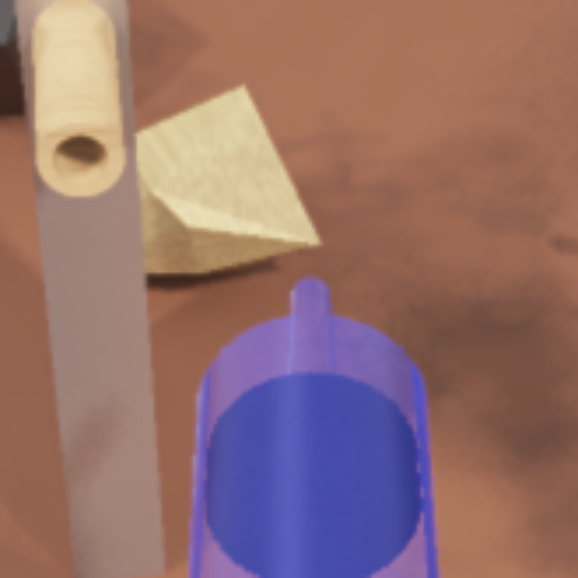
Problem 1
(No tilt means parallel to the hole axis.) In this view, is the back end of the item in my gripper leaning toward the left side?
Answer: Yes
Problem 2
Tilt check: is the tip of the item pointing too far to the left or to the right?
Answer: right
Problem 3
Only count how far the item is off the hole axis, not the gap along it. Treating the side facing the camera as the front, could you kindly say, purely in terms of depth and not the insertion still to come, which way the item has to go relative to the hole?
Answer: Toward the front
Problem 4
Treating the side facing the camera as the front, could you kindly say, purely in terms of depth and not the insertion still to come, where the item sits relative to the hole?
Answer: Behind it
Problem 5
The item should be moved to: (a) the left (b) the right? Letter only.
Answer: a
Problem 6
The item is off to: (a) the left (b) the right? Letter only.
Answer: b
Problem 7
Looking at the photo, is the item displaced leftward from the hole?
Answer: No
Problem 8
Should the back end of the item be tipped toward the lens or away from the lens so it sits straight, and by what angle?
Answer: Away from the lens, 3°
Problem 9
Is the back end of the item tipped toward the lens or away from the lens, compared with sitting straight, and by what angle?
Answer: Toward the lens, 3°
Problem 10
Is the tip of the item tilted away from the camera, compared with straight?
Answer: Yes
